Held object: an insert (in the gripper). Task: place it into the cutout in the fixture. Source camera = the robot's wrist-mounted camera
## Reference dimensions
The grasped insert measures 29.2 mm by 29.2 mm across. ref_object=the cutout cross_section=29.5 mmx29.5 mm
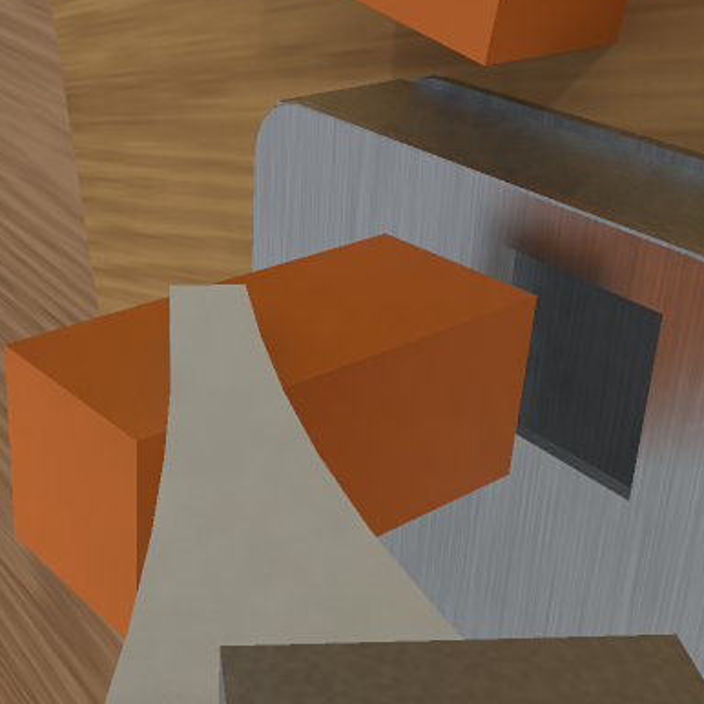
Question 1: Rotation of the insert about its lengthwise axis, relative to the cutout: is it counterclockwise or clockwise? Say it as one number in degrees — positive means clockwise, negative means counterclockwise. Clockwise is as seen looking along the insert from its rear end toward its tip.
1
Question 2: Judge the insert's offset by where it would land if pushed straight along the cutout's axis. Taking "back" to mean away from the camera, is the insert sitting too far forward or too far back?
too far back
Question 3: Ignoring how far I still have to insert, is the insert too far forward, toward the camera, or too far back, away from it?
It's too far back.
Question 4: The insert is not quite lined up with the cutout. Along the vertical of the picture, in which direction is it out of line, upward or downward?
Upward
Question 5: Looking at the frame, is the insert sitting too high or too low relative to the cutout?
Too high
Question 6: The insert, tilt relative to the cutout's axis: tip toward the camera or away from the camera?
away
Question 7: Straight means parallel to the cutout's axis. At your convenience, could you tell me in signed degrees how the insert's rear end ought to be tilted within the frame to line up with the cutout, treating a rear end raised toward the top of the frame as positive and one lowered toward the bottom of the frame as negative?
+3°
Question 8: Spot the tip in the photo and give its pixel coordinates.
(446, 351)
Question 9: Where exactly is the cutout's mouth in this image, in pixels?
(564, 369)
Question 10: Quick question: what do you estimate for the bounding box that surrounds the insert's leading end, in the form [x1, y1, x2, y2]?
[370, 233, 537, 474]
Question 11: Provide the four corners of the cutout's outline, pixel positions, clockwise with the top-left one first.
(502, 244), (662, 314), (629, 501), (483, 414)
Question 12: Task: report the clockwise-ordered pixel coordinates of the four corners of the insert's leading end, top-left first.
(385, 233), (537, 295), (509, 474), (370, 397)
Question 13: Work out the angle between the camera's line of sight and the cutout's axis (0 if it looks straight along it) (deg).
47
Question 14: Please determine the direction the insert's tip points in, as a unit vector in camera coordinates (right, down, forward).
[0.81, -0.25, 0.53]
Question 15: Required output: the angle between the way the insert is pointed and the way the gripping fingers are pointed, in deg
56
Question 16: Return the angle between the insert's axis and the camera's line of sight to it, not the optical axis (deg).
46
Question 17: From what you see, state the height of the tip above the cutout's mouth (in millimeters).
10.3
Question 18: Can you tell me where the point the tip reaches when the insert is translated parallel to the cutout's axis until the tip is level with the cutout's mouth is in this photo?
(495, 335)
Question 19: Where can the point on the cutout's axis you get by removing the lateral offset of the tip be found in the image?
(513, 386)
